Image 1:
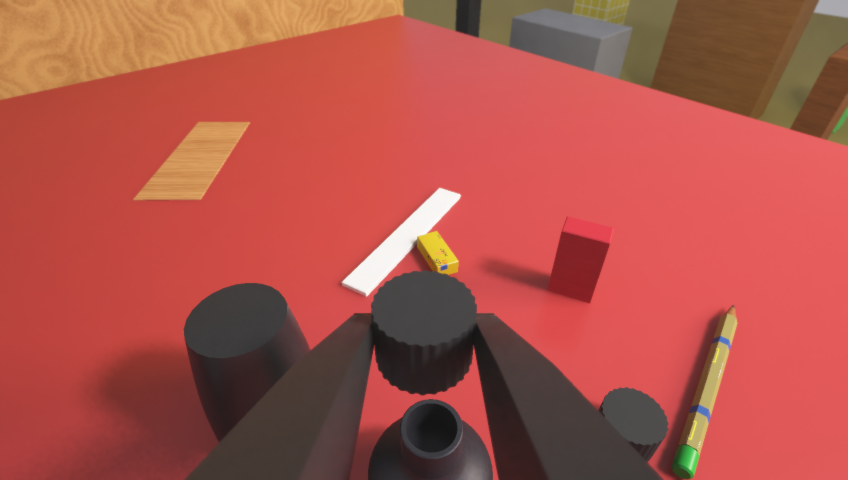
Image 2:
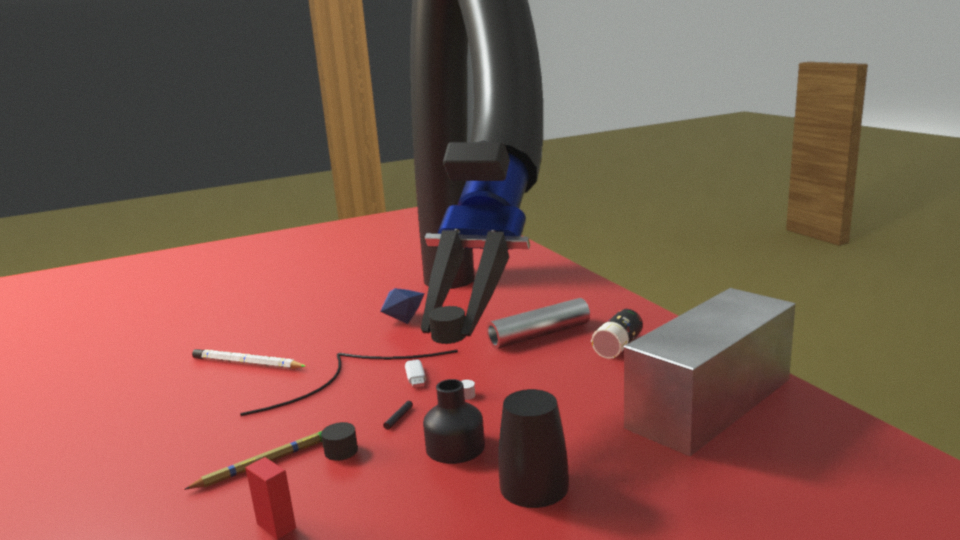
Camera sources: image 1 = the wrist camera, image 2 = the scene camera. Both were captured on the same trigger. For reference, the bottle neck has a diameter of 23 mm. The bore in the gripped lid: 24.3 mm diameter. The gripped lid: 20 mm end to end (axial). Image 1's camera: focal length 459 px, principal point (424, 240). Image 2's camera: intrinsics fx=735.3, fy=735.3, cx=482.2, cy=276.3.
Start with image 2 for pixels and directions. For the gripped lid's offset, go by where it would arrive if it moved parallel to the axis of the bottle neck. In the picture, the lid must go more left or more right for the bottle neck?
More left

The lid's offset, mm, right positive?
3.0 mm

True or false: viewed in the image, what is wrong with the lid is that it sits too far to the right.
True

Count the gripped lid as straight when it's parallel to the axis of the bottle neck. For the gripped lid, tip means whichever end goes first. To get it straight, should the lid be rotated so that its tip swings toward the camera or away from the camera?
Toward the camera

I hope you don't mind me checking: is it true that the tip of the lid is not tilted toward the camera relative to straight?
Yes
